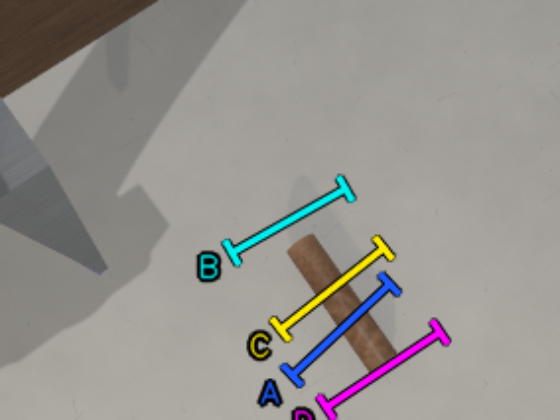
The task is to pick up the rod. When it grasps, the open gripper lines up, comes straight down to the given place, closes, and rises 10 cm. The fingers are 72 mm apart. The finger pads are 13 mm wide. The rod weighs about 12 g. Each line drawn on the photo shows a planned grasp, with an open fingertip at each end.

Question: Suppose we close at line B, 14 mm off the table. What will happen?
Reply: The fingers miss it, and close on air.
